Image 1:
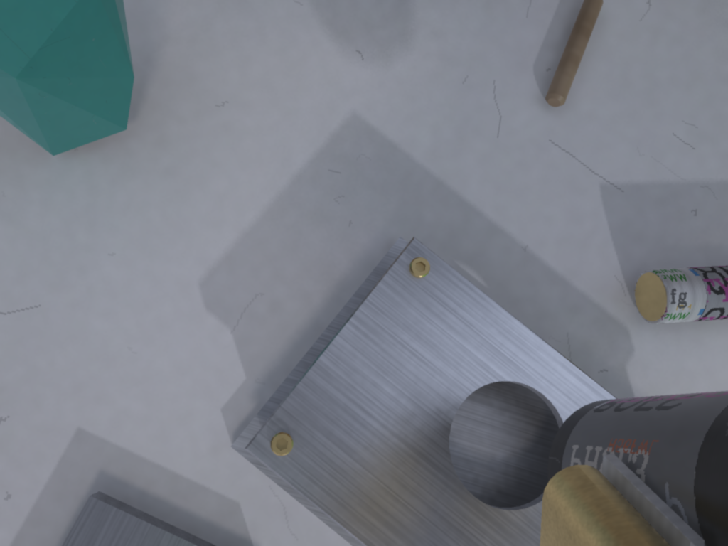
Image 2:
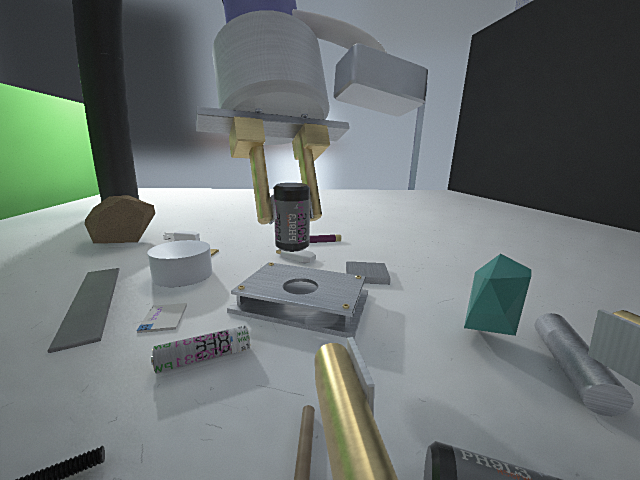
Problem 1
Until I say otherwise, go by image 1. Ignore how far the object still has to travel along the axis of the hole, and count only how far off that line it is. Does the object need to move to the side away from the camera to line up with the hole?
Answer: No

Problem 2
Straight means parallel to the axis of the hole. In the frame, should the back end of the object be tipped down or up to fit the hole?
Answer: down

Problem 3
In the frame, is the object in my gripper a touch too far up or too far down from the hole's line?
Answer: down
